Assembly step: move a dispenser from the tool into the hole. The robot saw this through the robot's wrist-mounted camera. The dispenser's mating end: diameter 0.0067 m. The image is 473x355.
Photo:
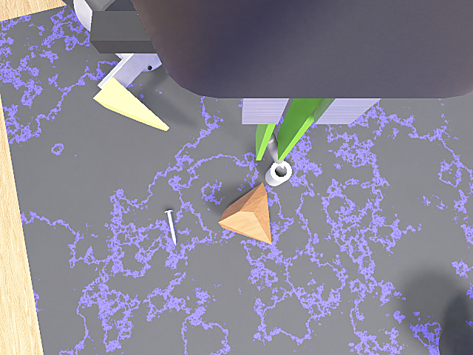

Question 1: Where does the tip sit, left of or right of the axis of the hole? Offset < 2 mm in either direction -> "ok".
ok

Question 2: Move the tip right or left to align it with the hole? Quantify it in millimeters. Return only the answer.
1.3 mm left

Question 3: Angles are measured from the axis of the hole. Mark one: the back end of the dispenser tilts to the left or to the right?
left

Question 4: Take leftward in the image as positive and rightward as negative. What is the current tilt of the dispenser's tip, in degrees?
-14.9°

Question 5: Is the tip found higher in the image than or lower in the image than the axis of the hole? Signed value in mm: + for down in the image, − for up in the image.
-2.8

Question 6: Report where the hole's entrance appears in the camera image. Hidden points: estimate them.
(281, 171)

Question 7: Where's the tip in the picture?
(282, 167)

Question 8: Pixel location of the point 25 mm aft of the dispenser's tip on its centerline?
(280, 162)

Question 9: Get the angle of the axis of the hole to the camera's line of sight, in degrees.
13.2

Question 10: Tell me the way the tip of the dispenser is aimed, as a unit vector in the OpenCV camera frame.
[0.26, 0.14, 0.96]

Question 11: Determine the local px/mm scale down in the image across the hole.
1.0

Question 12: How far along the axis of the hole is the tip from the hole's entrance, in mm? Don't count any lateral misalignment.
Unclear from nearly end-on: probably 0 to 9 mm. A side view would help.

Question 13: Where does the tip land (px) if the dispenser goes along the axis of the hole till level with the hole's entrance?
(282, 168)
